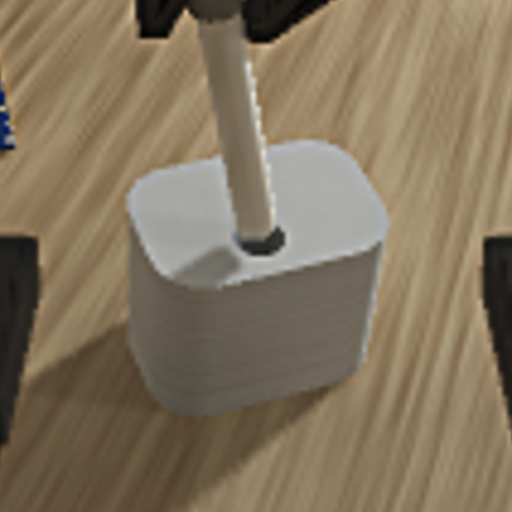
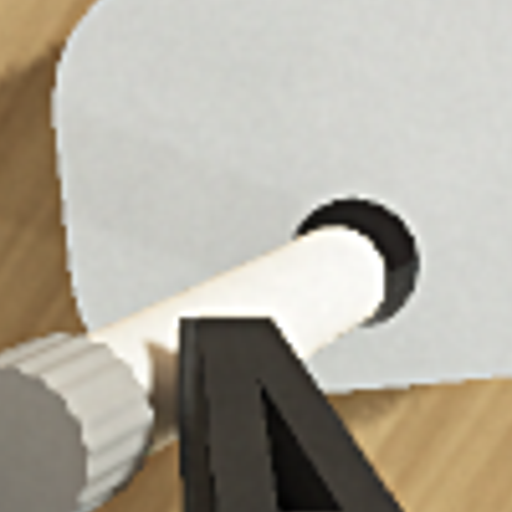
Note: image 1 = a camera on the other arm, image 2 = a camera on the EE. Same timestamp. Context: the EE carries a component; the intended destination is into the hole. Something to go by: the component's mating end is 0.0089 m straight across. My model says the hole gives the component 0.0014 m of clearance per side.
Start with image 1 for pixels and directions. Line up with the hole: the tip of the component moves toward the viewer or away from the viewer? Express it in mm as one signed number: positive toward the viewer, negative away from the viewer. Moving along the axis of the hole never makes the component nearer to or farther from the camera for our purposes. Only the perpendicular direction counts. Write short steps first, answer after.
Leading end at (256, 226), hole at (259, 237)
Gap along the axis ≈ 4.2 mm
Pushed straight in, it lands at (255, 239)
Its miss has a component of 2.7 px toward the viewer
Scale that way ≈ 3.22 px/mm
Offset = 2.7 / 3.22 = 0.8 mm
Answer: -0.8
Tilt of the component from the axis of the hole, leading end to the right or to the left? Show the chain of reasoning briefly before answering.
Leading end at (256, 226)
50 mm back along its center line: (225, 54)
If it were straight, that would be at (272, 45)
The difference has a component of 46.2 px to the left
At about 5.14 px/mm, that's 46.2 / 5.14 = 9.0 mm
Its tail end leans asin(9.0 / 50) = 10° that way, so its leading end points to the right
Answer: Right
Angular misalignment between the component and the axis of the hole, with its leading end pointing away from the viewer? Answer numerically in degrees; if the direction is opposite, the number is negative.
+3
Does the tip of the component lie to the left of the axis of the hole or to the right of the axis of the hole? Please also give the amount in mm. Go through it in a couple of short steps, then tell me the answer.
Leading end at (256, 226), hole at (259, 237)
Gap along the axis ≈ 4.2 mm
Pushed straight in, it lands at (255, 239)
Its miss has a component of 3.6 px to the left
Scale that way ≈ 4.57 px/mm
Offset = 3.6 / 4.57 = 0.8 mm
Answer: Left, 0.8 mm
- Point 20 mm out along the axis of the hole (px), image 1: (265, 171)
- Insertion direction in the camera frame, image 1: [-0.06, 0.84, 0.54]
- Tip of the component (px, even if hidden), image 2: (337, 277)
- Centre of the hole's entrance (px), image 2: (352, 264)
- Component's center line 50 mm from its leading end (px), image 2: (138, 384)
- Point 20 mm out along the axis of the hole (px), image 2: (334, 301)
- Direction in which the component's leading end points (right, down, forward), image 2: [0.37, 0.05, 0.93]
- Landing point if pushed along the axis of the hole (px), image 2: (341, 270)
